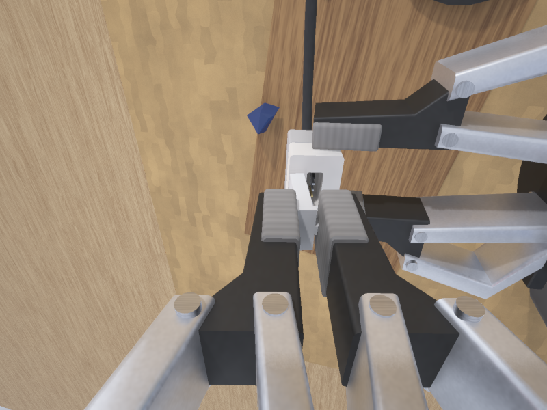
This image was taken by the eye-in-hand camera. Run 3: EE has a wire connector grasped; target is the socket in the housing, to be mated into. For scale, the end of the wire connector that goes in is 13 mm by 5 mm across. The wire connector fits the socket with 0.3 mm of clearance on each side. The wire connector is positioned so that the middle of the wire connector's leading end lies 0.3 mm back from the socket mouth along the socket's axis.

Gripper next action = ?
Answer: Swing the wire connector's back end 3 degrees to the left, pivoting on its tip. Move the wire connector 6.0 mm to the right and 1.3 mm away from the viewer. Then guide it straight in.
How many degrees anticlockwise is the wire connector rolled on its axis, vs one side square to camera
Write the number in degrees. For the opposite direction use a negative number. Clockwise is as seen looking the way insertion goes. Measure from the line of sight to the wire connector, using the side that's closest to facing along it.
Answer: -14
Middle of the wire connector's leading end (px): [296, 189]
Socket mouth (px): [313, 189]
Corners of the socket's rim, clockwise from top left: [307, 172], [323, 172], [319, 205], [304, 205]
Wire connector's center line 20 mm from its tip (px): [303, 223]
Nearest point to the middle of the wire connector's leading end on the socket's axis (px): [313, 190]
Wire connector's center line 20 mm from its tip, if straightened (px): [299, 224]
